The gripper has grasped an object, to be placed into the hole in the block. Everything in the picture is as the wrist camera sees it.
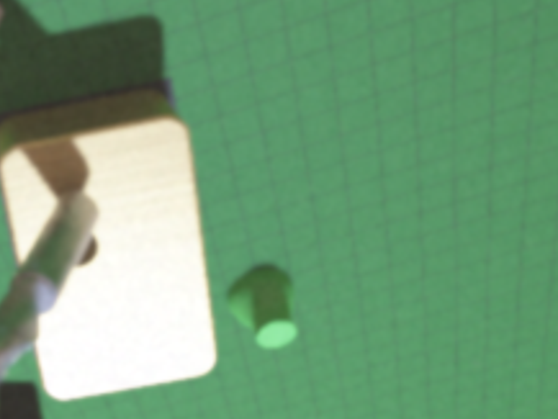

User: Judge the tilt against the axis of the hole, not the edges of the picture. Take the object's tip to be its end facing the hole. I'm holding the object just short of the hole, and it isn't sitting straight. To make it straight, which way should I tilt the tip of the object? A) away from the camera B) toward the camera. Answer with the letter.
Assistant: A

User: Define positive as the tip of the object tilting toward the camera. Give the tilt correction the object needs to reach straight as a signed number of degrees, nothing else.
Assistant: -3

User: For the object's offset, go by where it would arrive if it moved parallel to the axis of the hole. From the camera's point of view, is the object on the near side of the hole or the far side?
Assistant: The near side.

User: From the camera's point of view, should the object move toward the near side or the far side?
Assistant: Toward the far side.

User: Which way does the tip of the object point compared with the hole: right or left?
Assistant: Right

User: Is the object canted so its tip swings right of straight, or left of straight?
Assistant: Right
